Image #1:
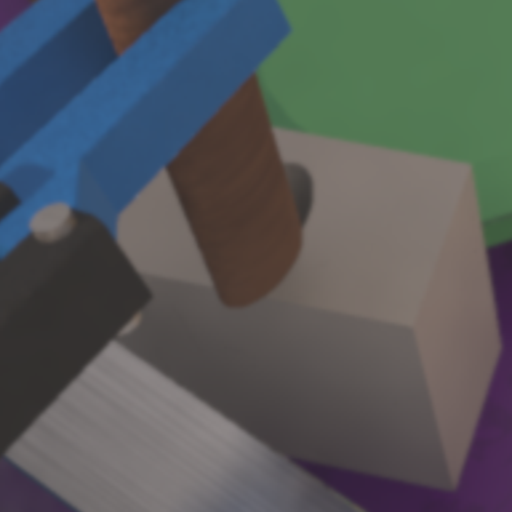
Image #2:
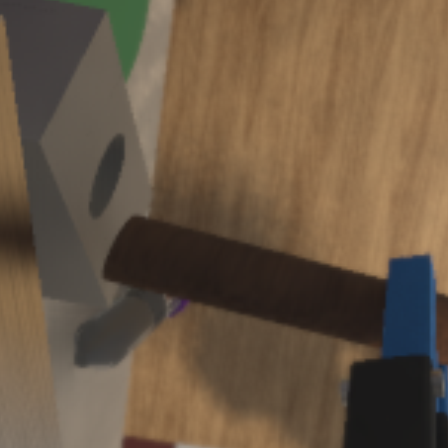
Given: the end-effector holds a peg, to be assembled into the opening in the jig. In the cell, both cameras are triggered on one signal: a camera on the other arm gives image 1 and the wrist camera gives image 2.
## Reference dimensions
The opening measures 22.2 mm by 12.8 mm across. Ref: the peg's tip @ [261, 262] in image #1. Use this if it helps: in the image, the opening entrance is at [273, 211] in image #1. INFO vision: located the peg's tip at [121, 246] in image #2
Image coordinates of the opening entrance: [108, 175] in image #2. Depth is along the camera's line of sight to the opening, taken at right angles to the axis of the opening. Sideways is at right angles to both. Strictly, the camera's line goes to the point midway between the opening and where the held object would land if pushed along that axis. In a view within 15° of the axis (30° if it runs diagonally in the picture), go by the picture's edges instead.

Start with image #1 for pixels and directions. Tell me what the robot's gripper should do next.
Tilt the peg's rear end 5° away from the camera, pivoting on its tip. Twist it 17° counterclockwise, as seen from its rear end. Move the peg 0.0050 m right and 0.0145 m away from the camera. Then guide it straight in.
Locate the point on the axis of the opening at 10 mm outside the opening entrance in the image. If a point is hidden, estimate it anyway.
[261, 177]
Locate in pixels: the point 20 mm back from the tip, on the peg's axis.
[239, 200]
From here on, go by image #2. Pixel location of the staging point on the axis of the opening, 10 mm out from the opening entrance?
[153, 183]
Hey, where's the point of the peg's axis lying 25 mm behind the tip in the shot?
[234, 275]
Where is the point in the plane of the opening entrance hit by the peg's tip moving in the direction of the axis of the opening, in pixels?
[89, 240]
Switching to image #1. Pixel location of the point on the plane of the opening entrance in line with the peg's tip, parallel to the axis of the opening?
[269, 284]
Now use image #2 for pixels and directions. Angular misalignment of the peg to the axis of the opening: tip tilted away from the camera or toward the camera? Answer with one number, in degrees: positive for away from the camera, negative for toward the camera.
-1
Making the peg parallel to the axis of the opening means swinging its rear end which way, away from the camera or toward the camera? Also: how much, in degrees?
1° toward
